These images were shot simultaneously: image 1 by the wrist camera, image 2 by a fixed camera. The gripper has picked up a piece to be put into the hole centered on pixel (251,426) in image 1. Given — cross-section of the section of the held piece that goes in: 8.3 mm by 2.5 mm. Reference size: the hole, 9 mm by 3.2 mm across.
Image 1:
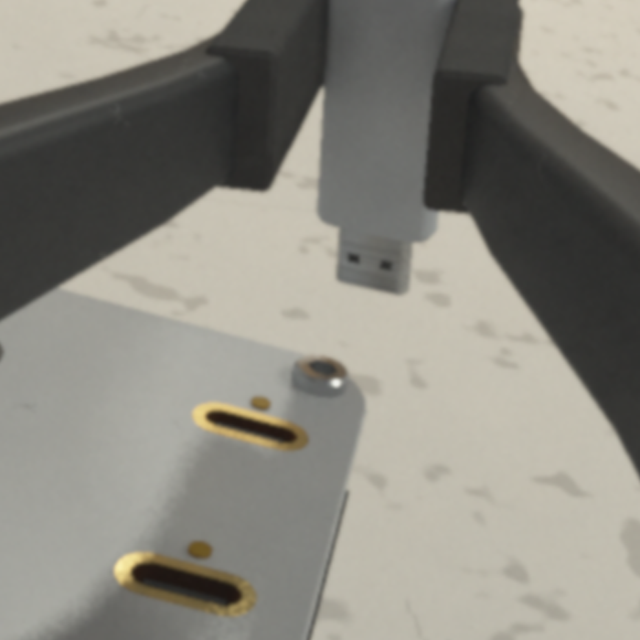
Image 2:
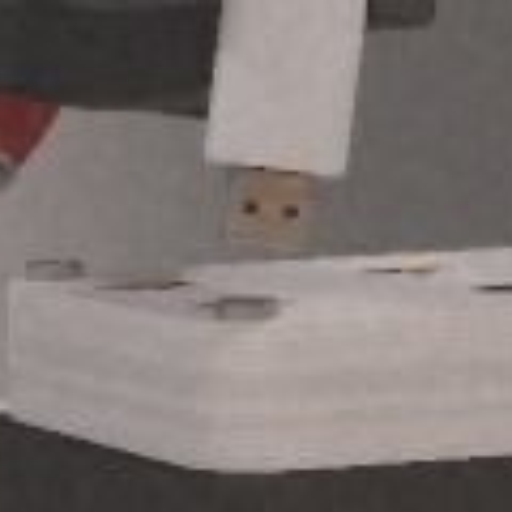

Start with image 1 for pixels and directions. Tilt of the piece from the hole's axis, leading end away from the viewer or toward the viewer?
Away
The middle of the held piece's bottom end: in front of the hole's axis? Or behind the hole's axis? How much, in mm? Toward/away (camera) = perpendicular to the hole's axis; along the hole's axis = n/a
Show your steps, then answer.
Image 1: leading end at (372, 285), hole at (251, 426)
Image 2: leading end at (264, 246), hole at (244, 304)
Let g be the gap along the axis, d the offset away from image 1's camera, and s the offset to the right in image 1
s ≈ 8.2 mm
In image 1 it looks 17.1 mm out along the axis: 0.86 g + 0.5 d - 0.02 s = 17.1
In image 2 it looks 5.3 mm out along the axis: 1.0 g - 0.08 d - 0.04 s = 5.3
Solving: g = 7.4 mm, d = 21.8 mm
Answer: Behind, 21.8 mm
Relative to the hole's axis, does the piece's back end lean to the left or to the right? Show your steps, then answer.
Leading end at (372, 285)
30 mm back along its center line: (391, 16)
If it were straight, that would be at (442, 21)
The difference has a component of 51.0 px to the left
At about 9.96 px/mm, that's 51.0 / 9.96 = 5.1 mm
Its back end leans asin(5.1 / 30) = 10° that way, so its leading end points to the right
Answer: Left
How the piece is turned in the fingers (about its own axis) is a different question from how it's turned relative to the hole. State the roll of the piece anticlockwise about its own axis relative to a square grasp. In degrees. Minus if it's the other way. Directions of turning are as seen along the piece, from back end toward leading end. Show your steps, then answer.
Across its leading end, its midline runs from (336, 277) to (408, 293)
Square in the fingers, that would run from (334, 281) to (410, 289)
So it's rolled about 13° clockwise
Answer: -13
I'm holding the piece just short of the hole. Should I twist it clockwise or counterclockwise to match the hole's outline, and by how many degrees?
Counterclockwise, 13 degrees.
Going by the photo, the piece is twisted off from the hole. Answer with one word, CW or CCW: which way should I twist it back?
CCW
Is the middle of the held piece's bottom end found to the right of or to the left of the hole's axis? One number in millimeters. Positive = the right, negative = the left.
8.2
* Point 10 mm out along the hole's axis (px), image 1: (274, 333)
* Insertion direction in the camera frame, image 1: [-0.26, 0.92, 0.29]
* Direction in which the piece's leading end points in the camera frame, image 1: [-0.09, 0.94, 0.34]
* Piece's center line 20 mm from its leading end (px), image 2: (291, 26)
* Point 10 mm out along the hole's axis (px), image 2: (243, 199)
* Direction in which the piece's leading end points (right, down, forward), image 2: [-0.11, 0.99, 0.12]
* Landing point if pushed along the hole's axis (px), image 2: (264, 327)
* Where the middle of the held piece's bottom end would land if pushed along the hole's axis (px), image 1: (355, 346)
